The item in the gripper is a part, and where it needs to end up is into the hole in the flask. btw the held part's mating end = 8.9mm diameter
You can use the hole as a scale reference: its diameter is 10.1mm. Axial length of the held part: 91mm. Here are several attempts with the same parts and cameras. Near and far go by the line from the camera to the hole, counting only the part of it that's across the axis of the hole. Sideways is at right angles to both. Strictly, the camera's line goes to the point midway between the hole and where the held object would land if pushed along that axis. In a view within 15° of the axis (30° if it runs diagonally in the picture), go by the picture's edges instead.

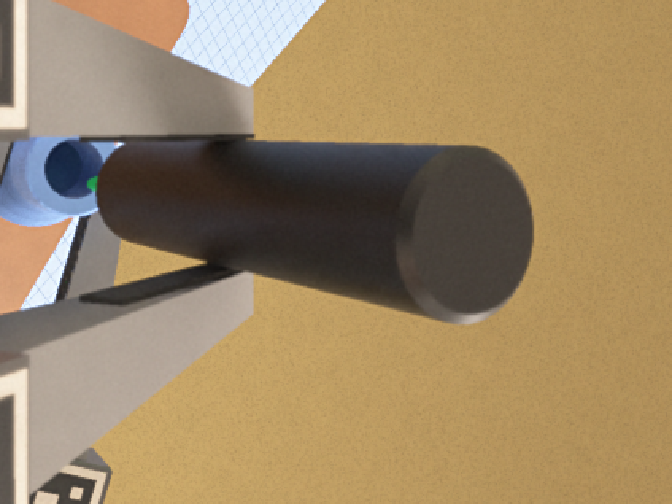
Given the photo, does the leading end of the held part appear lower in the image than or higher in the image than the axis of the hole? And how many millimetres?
2.3 mm lower

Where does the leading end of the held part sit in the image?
(92, 183)

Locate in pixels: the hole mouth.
(74, 168)

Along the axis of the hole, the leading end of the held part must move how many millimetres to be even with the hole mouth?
Unclear when looking along the axis: roughly 0 to 16 mm. A side view would settle it.

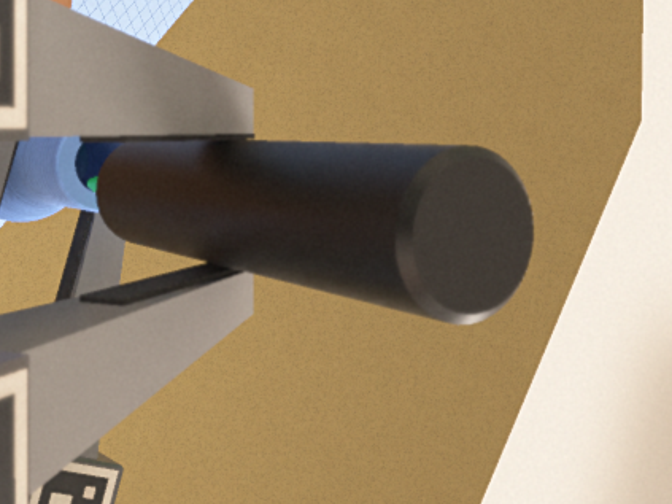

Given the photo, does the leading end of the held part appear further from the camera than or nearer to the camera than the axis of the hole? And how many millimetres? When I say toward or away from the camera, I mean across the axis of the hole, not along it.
2.5 mm nearer

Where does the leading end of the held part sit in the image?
(92, 183)

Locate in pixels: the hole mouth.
(103, 163)

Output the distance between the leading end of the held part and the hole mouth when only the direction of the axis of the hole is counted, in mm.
2.3

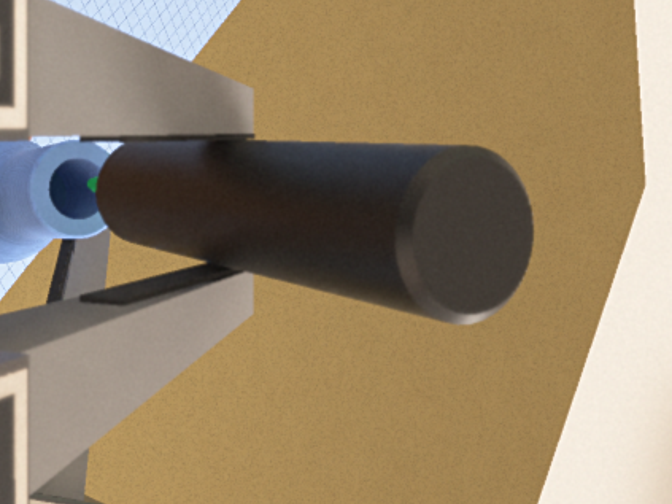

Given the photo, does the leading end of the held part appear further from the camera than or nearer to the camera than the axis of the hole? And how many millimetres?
1.5 mm further

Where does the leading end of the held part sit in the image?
(92, 183)

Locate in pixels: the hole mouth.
(78, 188)

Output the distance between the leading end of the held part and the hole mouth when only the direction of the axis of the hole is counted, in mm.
2.8

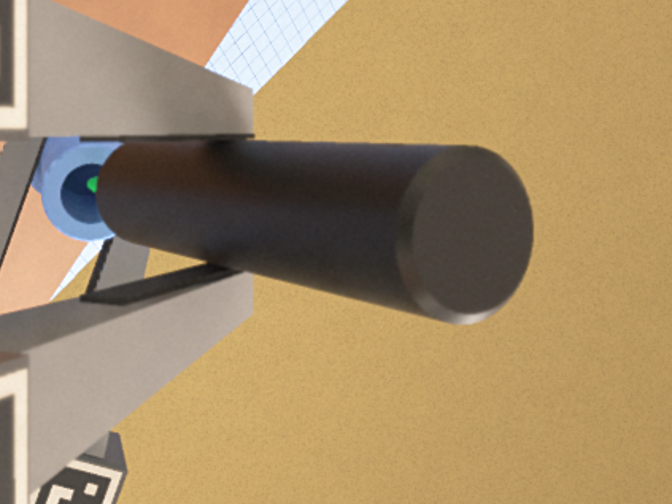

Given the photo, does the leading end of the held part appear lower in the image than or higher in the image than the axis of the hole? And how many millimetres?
1.8 mm higher

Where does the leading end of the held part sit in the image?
(92, 183)

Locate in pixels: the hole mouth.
(91, 193)

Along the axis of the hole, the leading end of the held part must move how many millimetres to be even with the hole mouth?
Unclear when looking along the axis: roughly 0 to 9 mm. A side view would settle it.

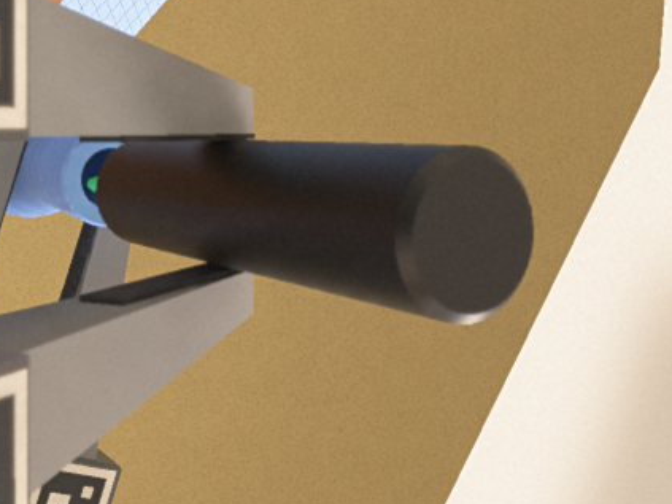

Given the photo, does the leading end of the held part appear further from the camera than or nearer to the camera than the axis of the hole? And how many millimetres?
3.3 mm nearer

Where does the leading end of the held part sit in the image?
(92, 183)

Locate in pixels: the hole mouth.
(110, 178)

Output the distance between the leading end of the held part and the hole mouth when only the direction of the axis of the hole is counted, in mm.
1.7

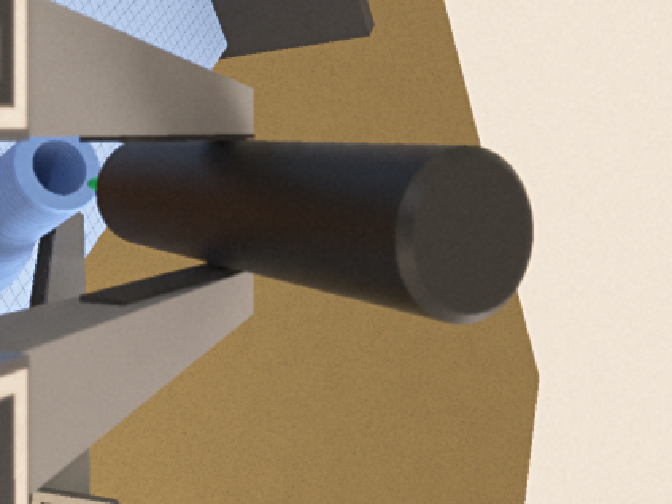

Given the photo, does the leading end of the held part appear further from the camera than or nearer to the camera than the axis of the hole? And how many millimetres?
3.6 mm nearer

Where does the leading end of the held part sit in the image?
(92, 183)

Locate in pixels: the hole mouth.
(59, 167)

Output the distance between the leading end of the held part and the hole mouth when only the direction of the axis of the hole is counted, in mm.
10.8

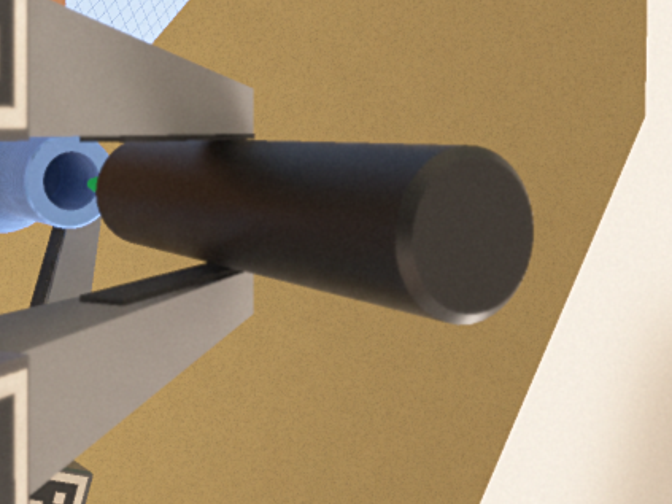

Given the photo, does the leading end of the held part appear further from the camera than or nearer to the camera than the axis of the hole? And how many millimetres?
0.0 mm

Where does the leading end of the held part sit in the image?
(92, 183)

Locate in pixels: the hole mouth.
(71, 180)

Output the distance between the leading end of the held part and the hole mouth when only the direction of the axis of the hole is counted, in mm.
10.0

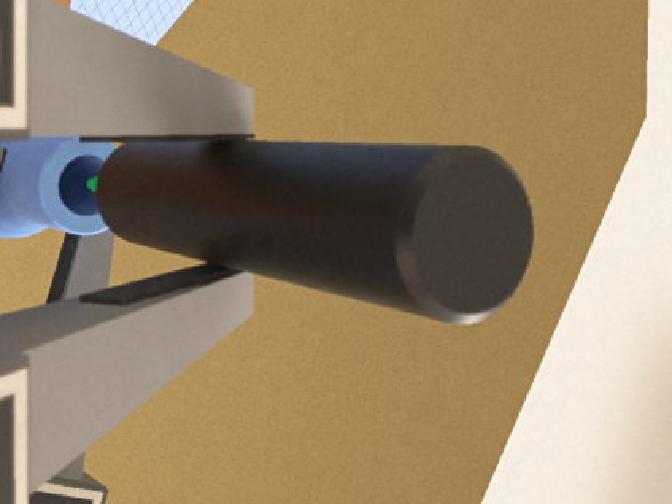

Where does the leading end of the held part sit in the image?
(92, 183)

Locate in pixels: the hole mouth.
(87, 185)

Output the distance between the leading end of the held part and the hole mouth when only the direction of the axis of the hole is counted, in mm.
2.2
